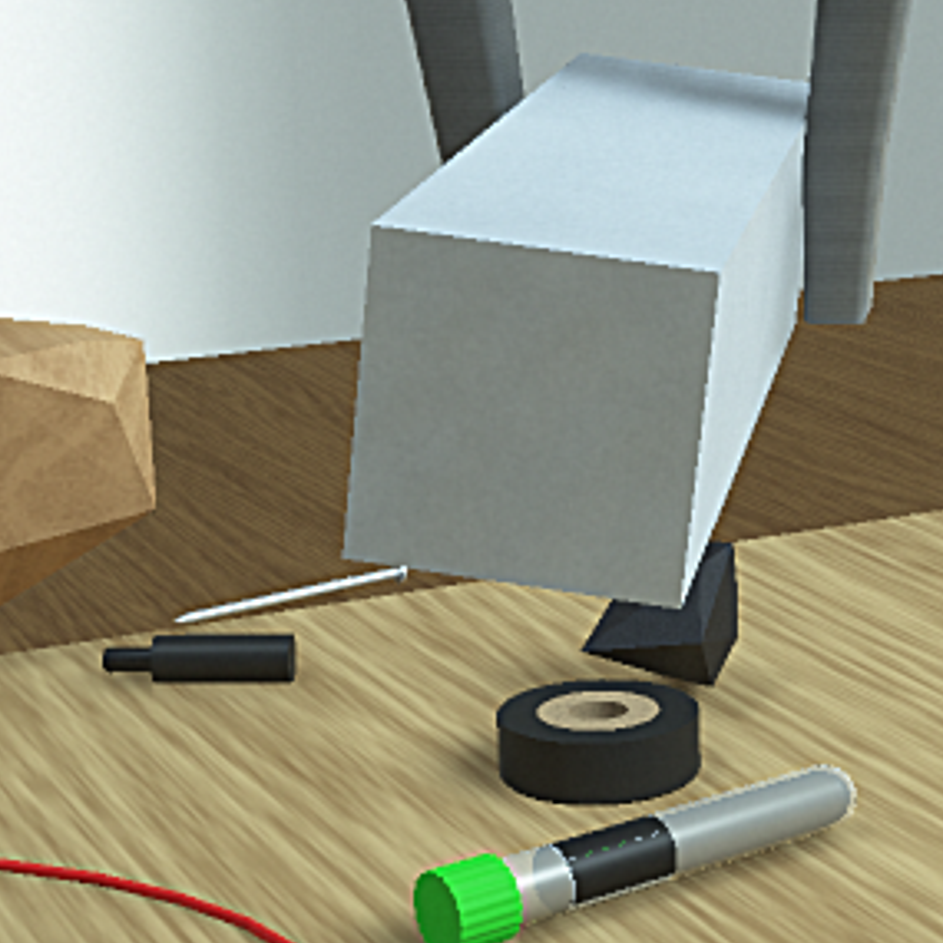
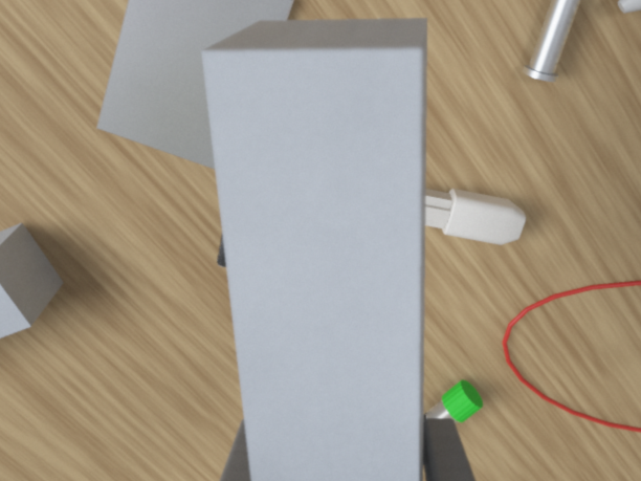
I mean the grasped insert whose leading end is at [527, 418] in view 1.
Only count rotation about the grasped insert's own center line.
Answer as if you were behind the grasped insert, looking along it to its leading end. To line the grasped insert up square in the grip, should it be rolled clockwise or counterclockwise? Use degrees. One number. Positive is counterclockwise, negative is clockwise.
-8
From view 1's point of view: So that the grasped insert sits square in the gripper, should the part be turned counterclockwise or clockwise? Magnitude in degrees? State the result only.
Counterclockwise, 8°
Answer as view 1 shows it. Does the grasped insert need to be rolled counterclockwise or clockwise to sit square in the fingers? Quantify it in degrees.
Counterclockwise, 8°
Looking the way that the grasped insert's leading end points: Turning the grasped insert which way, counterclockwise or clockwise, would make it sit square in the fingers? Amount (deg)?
Clockwise, 8°
